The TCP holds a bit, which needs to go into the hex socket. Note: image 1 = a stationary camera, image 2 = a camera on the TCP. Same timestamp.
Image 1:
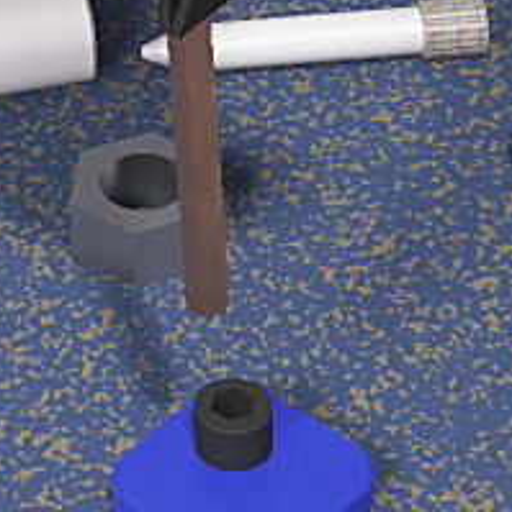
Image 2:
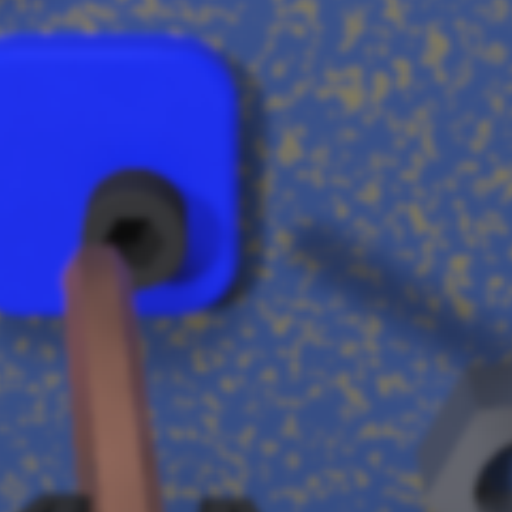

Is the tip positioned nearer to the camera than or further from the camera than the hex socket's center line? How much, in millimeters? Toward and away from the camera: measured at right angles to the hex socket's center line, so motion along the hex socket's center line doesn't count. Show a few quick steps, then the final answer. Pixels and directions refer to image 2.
Image 2: tip at (95, 270), hex socket at (133, 243)
Image 1: tip at (207, 307), hex socket at (233, 404)
Let g be the gap along the axis, d the offset away from image 2's camera, and s the offset to the right in image 2
s ≈ -3.8 mm
In image 2 it looks 3.3 mm out along the axis: 0.38 g + 0.93 d + 0.02 s = 3.3
In image 1 it looks 15.3 mm out along the axis: 0.71 g + 0.47 d + 0.52 s = 15.3
Solving: g = 30.1 mm, d = -8.7 mm
Answer: 8.7 mm nearer
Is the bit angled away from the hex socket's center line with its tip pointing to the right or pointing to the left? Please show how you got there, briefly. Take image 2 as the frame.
Tip at (95, 270)
30 mm back along its center line: (111, 413)
If it were straight, that would be at (76, 398)
The difference has a component of 36.3 px to the right
At about 11.06 px/mm, that's 36.3 / 11.06 = 3.3 mm
Its tail end leans asin(3.3 / 30) = 6° that way, so its tip points to the left
Answer: left
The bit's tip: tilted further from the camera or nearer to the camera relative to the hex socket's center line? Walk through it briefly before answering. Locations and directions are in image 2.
Tip at (95, 270)
30 mm back along its center line: (111, 413)
If it were straight, that would be at (76, 398)
The difference has a component of 12.0 px further from the camera
At about 9.84 px/mm, that's 12.0 / 9.84 = 1.2 mm
Its tail end leans asin(1.2 / 30) = 2° that way, so its tip points nearer to the camera
Answer: nearer
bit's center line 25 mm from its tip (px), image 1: (199, 178)
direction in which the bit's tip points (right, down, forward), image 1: [0.13, 0.87, 0.48]
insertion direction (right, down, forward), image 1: [0.10, 0.81, 0.58]
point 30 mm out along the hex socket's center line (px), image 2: (121, 347)
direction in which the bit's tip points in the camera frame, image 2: [-0.16, -0.41, 0.90]
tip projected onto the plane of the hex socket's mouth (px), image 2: (110, 173)
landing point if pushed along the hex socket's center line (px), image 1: (209, 440)
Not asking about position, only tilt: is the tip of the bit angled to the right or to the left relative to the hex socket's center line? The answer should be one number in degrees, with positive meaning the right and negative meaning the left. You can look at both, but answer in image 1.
2
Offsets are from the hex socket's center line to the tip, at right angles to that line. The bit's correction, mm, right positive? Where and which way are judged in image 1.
3.9 mm
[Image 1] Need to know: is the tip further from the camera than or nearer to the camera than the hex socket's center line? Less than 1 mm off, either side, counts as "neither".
nearer
